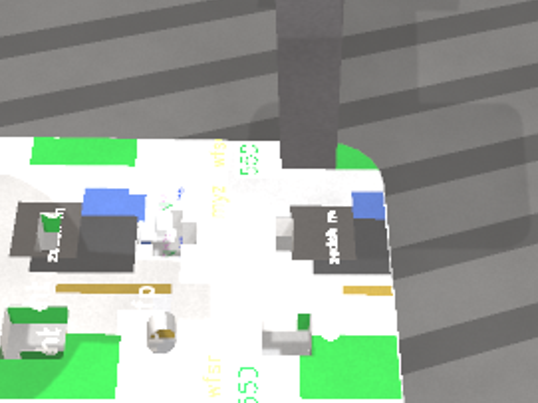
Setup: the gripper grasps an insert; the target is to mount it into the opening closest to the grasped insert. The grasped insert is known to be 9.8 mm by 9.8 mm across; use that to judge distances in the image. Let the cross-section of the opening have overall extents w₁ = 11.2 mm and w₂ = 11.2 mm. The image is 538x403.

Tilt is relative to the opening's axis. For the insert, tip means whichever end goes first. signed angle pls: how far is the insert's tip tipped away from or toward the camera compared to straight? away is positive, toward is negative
+9°

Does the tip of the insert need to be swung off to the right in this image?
No.

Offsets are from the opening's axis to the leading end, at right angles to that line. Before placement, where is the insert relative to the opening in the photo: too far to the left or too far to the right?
It's too far to the right.

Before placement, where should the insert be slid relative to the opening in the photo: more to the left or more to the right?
It should be slid more to the left.

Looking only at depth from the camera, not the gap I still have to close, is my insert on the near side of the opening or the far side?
It's on the near side.

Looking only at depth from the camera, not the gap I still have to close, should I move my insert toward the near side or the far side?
Toward the far side.

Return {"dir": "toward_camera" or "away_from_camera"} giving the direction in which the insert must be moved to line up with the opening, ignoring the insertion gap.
{"dir": "away_from_camera"}
